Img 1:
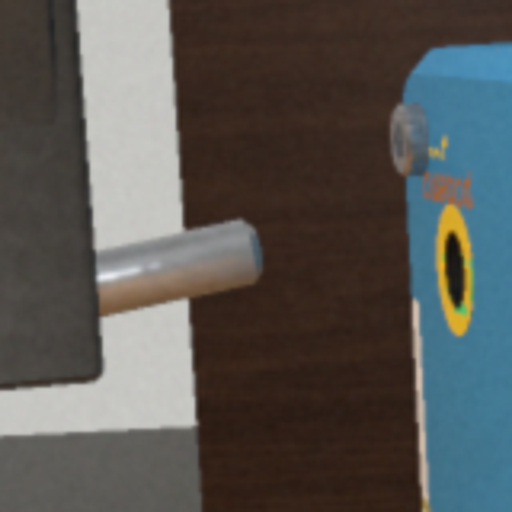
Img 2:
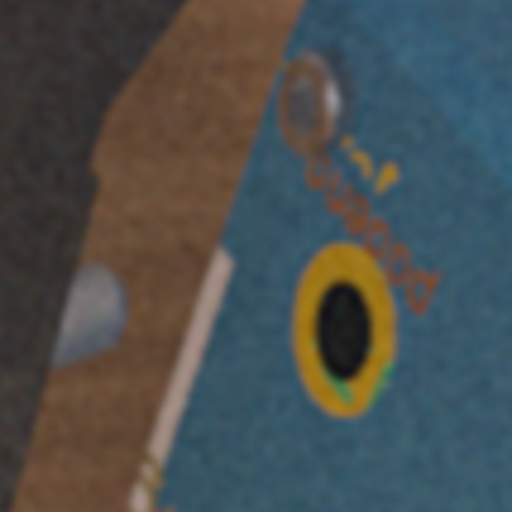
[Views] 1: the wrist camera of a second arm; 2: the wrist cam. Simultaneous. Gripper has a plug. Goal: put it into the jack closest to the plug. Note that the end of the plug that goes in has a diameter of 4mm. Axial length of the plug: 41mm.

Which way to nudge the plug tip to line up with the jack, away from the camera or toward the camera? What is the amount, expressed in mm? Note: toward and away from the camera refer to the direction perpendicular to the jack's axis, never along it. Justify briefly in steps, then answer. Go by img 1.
Img 1: tip at [256, 249], jack at [455, 270]
Img 2: tip at [112, 301], jack at [343, 331]
Let g be the gap along the axis, d the offset away from img 1's camera, and s the offset downward in img 1
s ≈ -2.3 mm
In img 1 it looks 11.9 mm out along the axis: 0.97 g + 0.26 d = 11.9
In img 2 it looks -4.3 mm across the axis (down is positive): -0.64 d + 0.77 s = -4.3
Solving: g = 11.2 mm, d = 4.0 mm
So: Toward, 4.0 mm

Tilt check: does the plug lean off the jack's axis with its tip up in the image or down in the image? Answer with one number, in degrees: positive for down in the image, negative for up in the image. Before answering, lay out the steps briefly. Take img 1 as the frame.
Tip at [256, 249]
10 mm back along its center line: [98, 284]
If it were straight, that would be at [95, 263]
The difference has a component of 21.5 px down in the image
At about 16.56 px/mm, that's 21.5 / 16.56 = 1.3 mm
Its back end leans asin(1.3 / 10) = 7° that way, so its tip points up in the image
So: -7
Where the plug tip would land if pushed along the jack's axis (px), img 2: [313, 244]
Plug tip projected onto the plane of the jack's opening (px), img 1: [435, 234]

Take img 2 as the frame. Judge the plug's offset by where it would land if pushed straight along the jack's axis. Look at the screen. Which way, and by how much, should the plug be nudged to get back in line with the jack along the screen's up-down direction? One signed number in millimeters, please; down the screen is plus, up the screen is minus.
+4.2 mm

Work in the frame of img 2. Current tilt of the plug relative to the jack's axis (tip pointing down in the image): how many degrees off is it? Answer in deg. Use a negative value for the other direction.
-5
